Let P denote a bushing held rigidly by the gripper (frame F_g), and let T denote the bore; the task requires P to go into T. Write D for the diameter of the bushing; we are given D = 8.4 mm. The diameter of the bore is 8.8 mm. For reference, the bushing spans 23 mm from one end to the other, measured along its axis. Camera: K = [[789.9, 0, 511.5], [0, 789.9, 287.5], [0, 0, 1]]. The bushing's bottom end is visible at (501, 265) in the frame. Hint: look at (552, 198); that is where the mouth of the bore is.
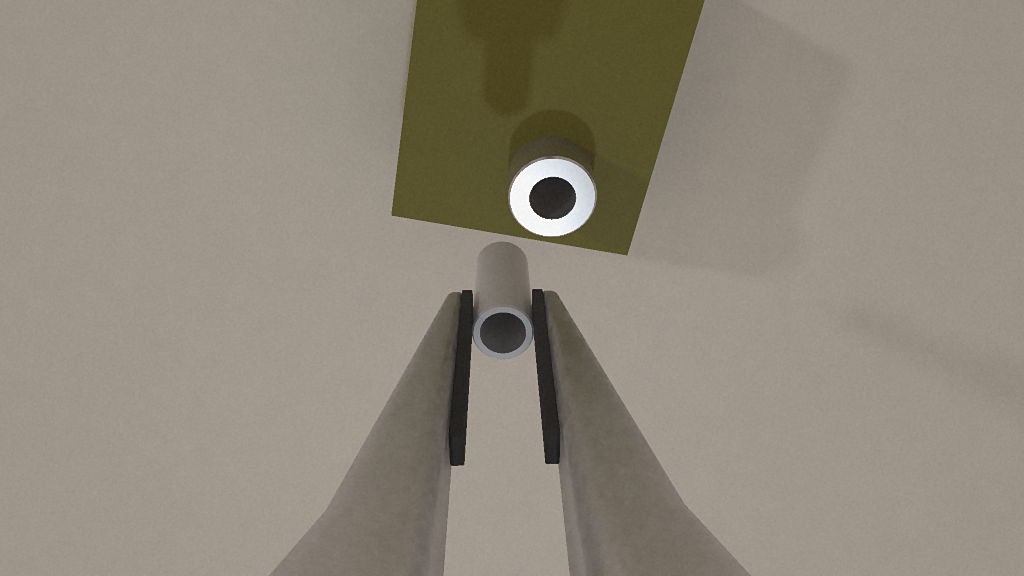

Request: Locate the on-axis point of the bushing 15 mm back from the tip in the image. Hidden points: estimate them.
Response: (502, 306)
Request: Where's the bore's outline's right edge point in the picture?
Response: (576, 197)
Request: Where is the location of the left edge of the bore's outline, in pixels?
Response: (528, 199)
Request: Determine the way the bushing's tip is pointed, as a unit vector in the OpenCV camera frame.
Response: [-0.02, -0.42, 0.91]
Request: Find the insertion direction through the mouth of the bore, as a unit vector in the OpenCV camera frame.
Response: [0.01, -0.52, 0.85]
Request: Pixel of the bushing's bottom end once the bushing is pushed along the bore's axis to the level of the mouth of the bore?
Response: (503, 205)
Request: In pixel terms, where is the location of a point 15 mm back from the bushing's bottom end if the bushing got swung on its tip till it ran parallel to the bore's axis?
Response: (500, 317)
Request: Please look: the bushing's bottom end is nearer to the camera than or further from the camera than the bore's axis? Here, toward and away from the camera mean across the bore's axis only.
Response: further
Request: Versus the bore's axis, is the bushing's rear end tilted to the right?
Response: yes
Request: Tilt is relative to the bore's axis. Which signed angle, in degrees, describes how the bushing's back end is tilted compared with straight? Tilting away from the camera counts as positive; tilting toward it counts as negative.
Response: -7°
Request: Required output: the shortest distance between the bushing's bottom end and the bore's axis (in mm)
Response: 9.1
